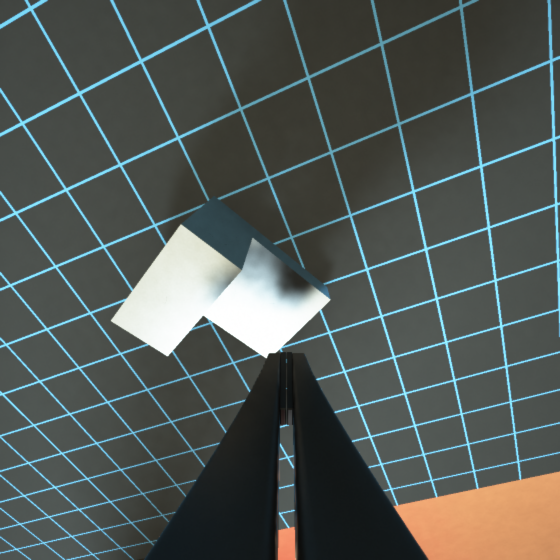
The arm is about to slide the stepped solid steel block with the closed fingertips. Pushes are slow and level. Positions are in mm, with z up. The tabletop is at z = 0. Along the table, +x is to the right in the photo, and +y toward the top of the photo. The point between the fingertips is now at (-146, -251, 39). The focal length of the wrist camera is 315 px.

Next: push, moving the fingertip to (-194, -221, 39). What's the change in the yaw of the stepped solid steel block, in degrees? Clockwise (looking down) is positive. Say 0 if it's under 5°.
27
